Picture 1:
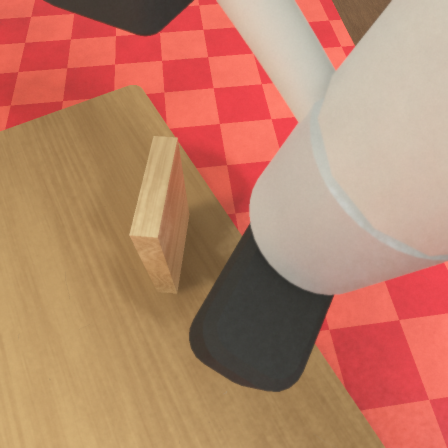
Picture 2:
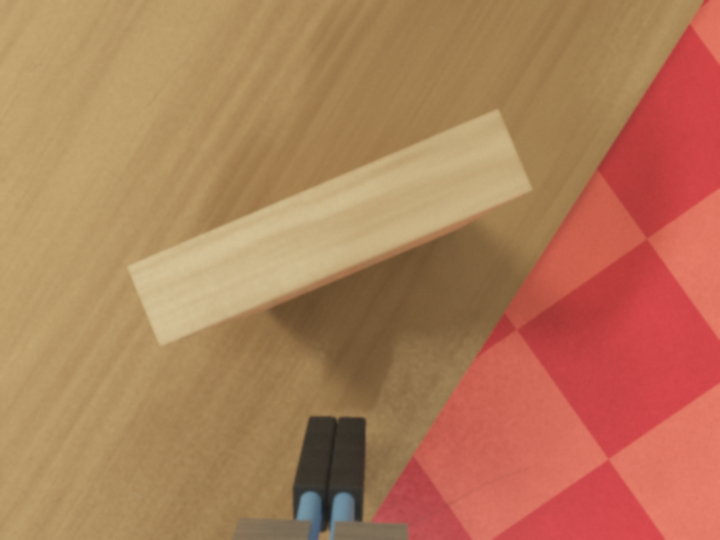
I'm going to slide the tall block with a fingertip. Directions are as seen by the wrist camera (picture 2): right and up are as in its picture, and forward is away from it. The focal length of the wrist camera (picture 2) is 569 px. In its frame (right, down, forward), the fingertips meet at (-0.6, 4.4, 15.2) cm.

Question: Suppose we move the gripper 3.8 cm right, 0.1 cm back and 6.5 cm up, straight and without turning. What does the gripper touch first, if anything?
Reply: The tall block

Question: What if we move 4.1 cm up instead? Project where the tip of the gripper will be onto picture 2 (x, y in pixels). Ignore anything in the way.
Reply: (337, 281)

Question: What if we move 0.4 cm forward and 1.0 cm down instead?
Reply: (338, 469)

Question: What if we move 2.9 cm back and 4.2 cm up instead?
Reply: (332, 283)
